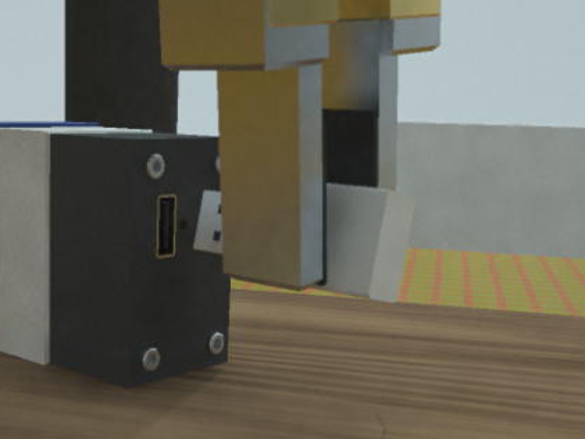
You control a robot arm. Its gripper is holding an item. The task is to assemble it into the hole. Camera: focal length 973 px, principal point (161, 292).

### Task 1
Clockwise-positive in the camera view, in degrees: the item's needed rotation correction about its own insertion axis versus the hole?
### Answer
-13°

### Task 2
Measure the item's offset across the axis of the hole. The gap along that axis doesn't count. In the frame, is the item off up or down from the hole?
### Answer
up

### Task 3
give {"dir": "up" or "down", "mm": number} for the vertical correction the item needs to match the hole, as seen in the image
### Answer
{"dir": "down", "mm": 2}

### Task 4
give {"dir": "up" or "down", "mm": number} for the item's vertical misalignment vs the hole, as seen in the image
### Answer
{"dir": "up", "mm": 2}

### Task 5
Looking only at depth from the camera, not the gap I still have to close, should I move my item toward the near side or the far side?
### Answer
Toward the far side.

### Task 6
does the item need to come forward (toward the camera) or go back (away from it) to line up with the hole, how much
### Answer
back, 2 mm

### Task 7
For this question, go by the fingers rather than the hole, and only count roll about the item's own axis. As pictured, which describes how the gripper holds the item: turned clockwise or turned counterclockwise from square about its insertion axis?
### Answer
It's held turned clockwise from square.

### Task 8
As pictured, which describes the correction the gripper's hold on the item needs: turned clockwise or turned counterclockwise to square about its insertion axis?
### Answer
It needs to be turned counterclockwise.
